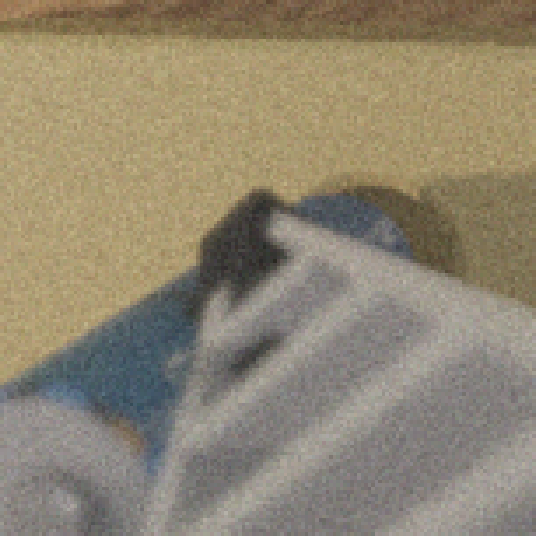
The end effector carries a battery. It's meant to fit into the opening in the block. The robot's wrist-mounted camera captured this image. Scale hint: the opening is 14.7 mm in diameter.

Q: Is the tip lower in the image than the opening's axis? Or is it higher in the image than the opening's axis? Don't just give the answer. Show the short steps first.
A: Tip at (336, 272), opening at (369, 267)
Gap along the axis ≈ 6.2 mm
Pushed straight in, it lands at (356, 256)
Its miss has a component of 9.5 px up in the image
Scale that way ≈ 10.51 px/mm
Offset = 9.5 / 10.51 = 0.9 mm
=> higher

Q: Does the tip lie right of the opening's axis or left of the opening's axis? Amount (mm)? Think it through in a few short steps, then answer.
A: Tip at (336, 272), opening at (369, 267)
Gap along the axis ≈ 6.2 mm
Pushed straight in, it lands at (356, 256)
Its miss has a component of 13.7 px left
Scale that way ≈ 10.69 px/mm
Offset = 13.7 / 10.69 = 1.3 mm
=> 1.3 mm left
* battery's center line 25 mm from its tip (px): (231, 363)
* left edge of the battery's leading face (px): (260, 263)
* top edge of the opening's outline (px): (373, 188)
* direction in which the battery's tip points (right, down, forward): [0.42, -0.24, 0.88]
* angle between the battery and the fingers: 31°
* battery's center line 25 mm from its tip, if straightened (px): (231, 361)
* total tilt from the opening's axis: 0°
